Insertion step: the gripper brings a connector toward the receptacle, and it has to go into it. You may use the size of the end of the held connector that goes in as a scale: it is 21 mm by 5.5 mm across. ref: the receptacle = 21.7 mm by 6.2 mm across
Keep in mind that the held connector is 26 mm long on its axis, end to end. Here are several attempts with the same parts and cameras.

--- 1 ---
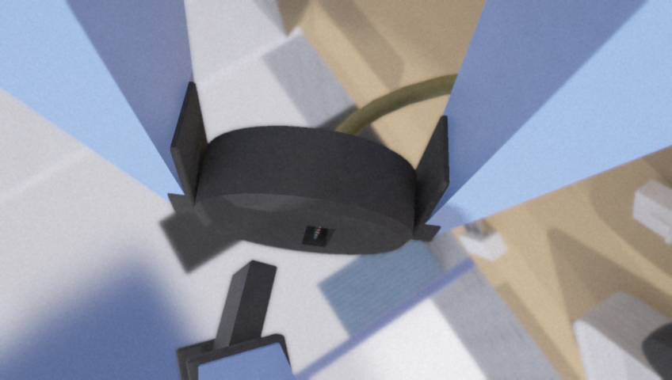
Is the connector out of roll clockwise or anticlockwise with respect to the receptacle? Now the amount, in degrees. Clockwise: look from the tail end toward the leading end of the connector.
14° clockwise

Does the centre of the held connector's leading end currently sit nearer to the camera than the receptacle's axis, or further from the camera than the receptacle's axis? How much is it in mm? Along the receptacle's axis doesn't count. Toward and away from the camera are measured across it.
7.2 mm nearer

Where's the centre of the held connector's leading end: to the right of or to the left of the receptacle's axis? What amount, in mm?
13.0 mm left

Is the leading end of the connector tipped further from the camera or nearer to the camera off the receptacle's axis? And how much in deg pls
4° further

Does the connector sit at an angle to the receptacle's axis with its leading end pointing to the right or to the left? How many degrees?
5° right
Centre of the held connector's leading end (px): (253, 270)

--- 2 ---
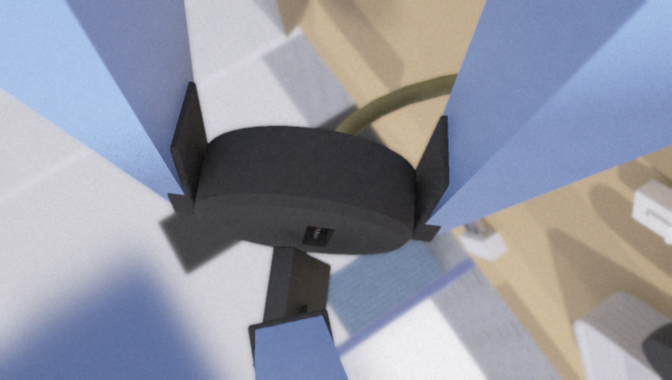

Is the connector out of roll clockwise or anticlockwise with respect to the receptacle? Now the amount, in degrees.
30° anticlockwise

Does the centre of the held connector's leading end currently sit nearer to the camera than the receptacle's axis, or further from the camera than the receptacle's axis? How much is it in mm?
6.0 mm further

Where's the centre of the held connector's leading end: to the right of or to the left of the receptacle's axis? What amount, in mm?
2.5 mm left

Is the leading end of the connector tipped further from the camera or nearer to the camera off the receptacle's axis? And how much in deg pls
0°

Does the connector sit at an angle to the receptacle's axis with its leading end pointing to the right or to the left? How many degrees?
0°
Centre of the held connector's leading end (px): (304, 255)

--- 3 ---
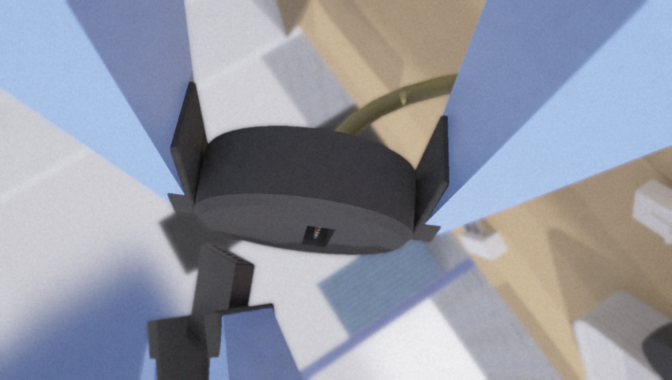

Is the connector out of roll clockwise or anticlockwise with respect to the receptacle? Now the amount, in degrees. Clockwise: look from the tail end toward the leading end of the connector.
33° clockwise

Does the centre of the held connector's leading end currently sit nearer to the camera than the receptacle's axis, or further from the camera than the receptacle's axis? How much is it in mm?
17.3 mm further

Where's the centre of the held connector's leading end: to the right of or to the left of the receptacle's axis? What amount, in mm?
21.1 mm left

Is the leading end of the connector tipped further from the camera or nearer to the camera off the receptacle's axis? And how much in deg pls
21° nearer

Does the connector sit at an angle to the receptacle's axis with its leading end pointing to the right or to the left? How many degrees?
1° right
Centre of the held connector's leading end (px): (227, 253)

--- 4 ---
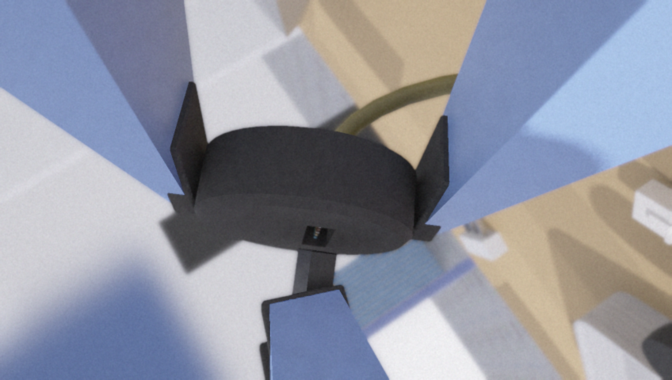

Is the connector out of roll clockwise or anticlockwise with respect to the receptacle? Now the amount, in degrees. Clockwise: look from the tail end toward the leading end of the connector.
7° clockwise

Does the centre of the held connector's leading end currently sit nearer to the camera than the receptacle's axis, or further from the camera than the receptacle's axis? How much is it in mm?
1.9 mm nearer

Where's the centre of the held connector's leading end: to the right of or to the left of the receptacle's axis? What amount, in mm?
0.1 mm right

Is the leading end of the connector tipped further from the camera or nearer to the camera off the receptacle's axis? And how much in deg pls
11° nearer

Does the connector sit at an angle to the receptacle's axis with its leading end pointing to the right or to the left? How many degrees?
1° right
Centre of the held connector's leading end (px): (315, 250)

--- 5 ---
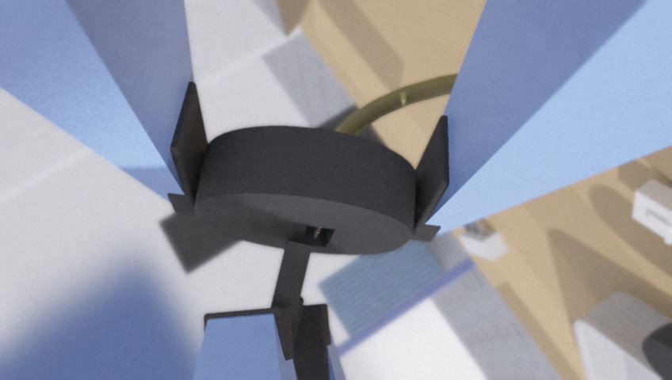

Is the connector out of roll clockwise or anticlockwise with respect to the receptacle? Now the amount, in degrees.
1° clockwise

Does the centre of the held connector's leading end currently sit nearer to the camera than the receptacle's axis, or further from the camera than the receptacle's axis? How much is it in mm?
3.2 mm nearer

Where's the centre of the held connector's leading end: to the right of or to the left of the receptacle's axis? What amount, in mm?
4.1 mm left

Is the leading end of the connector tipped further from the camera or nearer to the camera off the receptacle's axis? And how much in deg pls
10° nearer

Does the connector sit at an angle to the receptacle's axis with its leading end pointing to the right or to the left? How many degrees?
6° right
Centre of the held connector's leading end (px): (298, 242)

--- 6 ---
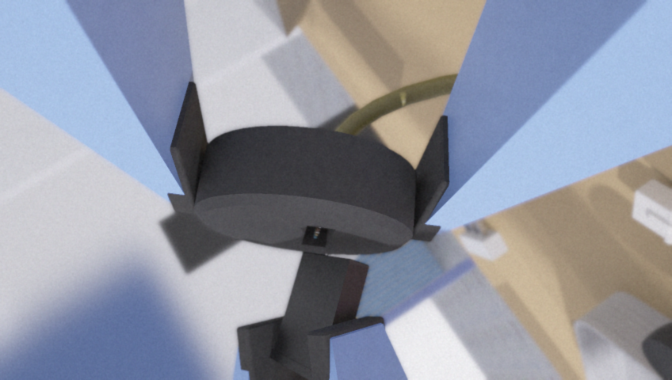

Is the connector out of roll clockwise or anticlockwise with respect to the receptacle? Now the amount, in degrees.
28° clockwise

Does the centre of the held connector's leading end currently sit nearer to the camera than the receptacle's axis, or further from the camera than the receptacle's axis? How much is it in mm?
0.2 mm further

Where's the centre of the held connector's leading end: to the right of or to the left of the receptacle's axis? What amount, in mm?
4.5 mm right

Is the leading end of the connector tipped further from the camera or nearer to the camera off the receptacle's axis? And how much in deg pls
5° nearer

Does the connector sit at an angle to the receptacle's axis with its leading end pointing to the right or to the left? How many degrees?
9° right
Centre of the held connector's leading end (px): (334, 257)

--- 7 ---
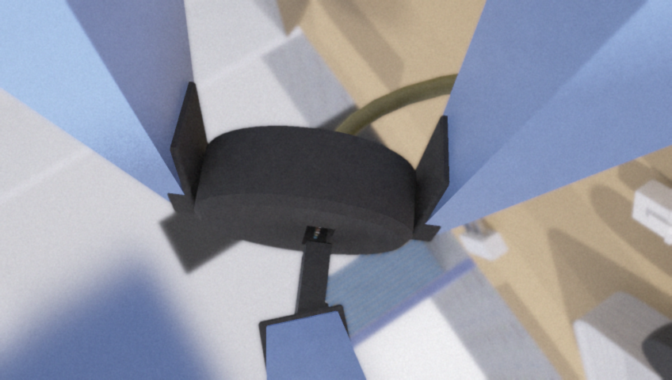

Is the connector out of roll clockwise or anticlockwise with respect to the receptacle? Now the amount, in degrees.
0°

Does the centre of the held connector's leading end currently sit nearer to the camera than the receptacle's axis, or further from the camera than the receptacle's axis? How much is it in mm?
0.0 mm

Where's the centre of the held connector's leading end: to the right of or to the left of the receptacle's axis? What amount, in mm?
0.0 mm

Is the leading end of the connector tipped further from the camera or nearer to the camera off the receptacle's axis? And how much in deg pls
0°

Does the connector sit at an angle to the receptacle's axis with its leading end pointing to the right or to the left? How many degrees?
0°
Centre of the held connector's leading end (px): (315, 249)
